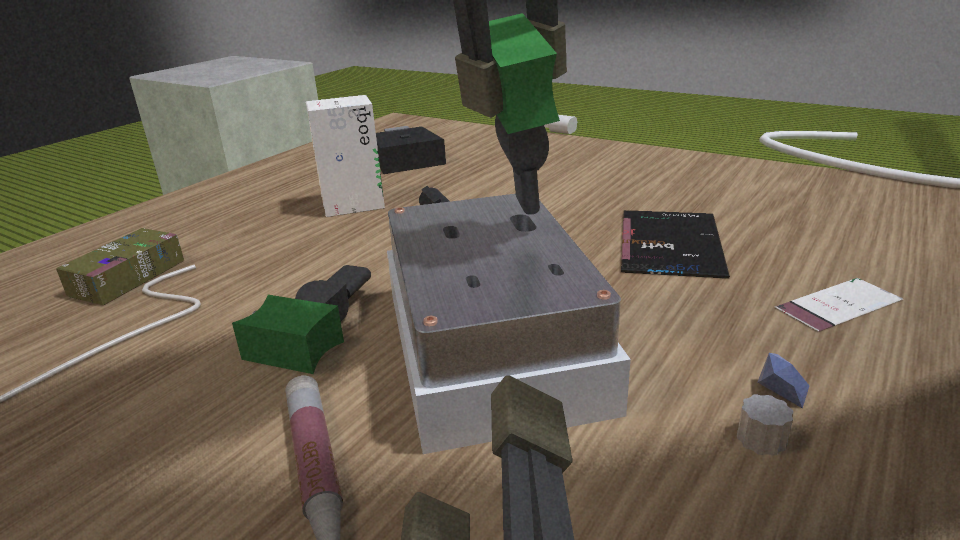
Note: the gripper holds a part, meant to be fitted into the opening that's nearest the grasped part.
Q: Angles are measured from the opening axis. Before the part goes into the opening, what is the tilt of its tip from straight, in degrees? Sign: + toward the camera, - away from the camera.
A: -16°

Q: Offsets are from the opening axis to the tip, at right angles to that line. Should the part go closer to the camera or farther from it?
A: Farther

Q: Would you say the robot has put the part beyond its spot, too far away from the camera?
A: No

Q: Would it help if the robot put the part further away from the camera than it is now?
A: Yes

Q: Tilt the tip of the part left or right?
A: Left

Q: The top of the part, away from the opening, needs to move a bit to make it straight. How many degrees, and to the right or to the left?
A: 4° to the right

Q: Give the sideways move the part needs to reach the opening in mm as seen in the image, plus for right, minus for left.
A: -2.2 mm

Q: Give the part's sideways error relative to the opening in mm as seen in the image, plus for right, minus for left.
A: +2.2 mm

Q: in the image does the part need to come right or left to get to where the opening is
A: left

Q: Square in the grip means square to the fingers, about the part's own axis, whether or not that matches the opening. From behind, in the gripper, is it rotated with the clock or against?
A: with
